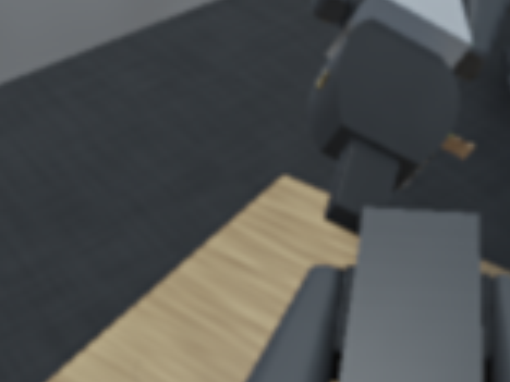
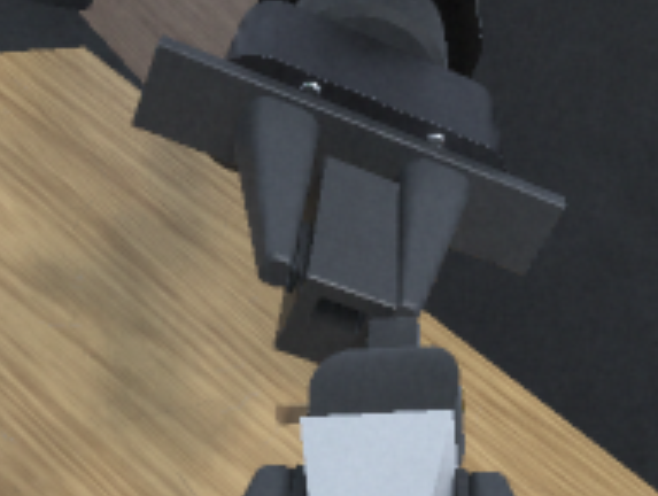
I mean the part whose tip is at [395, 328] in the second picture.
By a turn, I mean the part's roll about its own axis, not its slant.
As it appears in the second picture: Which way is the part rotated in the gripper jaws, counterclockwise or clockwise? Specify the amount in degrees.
7° counterclockwise
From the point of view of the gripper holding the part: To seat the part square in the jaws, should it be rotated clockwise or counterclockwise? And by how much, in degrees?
7° clockwise
